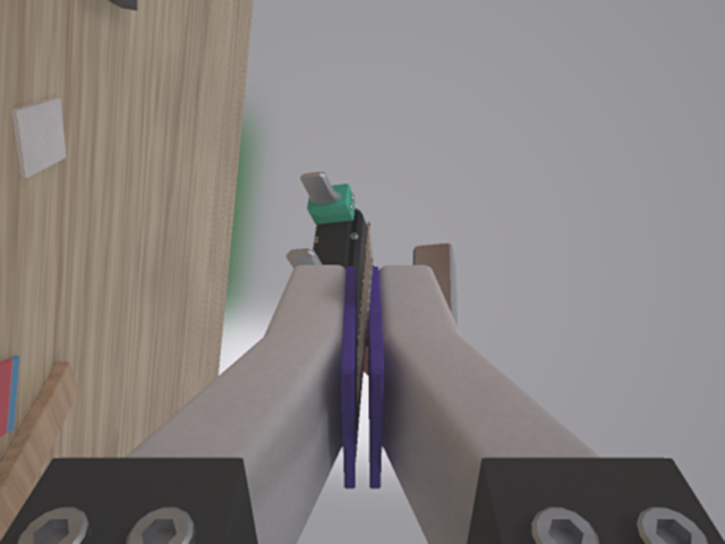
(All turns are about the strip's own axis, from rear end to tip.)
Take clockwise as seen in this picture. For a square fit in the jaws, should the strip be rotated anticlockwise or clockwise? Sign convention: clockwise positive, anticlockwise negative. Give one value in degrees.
-5
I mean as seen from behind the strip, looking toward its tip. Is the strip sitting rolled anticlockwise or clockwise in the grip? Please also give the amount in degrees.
5° clockwise
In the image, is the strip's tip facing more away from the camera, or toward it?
Away
